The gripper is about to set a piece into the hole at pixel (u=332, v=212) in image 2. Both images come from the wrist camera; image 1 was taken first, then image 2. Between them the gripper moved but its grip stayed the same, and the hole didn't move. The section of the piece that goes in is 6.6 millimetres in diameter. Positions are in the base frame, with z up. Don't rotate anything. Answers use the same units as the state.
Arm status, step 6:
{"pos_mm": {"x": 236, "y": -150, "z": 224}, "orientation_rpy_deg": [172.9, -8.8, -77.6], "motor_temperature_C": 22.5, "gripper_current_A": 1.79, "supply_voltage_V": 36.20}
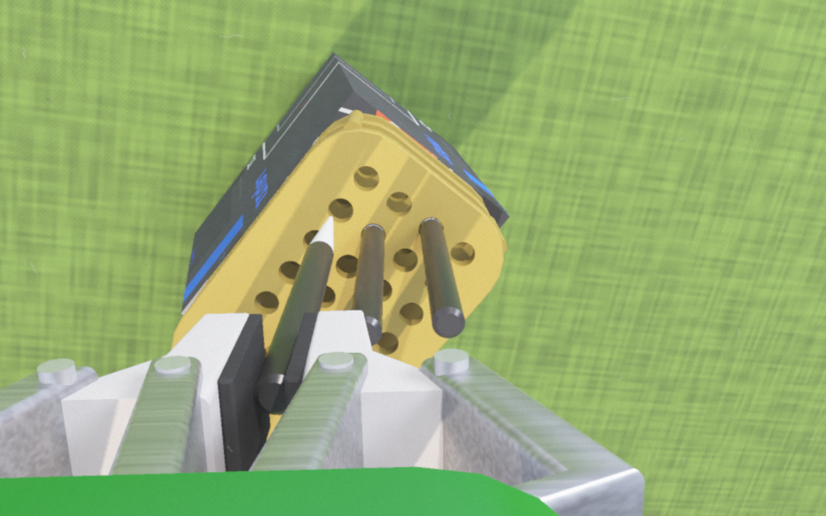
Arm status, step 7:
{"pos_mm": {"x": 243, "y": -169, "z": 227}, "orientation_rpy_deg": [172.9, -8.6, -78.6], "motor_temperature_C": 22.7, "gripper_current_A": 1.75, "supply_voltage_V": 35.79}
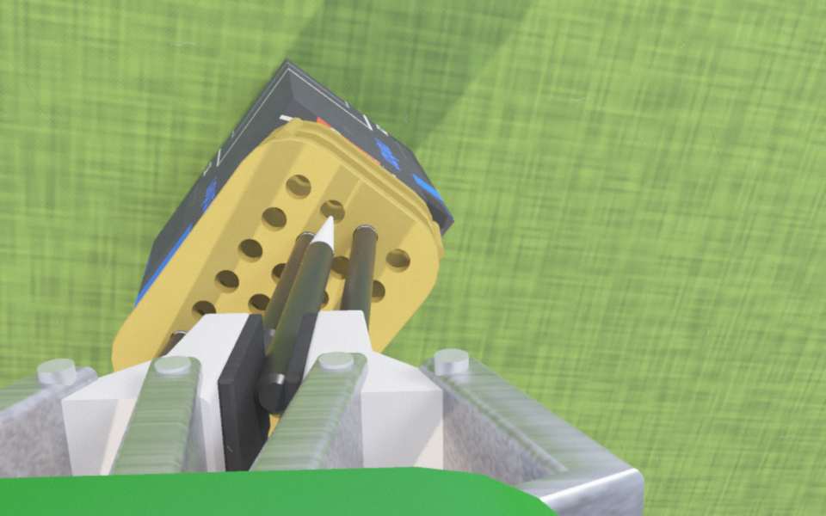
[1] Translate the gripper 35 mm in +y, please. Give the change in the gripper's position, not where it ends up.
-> {"x": 0, "y": 35, "z": 0}
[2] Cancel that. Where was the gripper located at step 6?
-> {"x": 236, "y": -150, "z": 224}
